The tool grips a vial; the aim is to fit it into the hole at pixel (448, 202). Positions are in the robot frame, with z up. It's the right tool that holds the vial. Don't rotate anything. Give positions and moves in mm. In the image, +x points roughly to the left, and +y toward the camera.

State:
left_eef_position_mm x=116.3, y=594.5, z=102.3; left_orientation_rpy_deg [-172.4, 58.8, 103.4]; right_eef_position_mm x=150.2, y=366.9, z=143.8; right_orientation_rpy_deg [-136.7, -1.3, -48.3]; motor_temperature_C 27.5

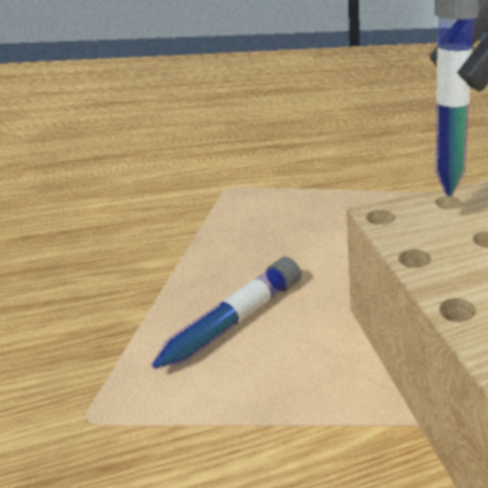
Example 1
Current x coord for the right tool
150.2
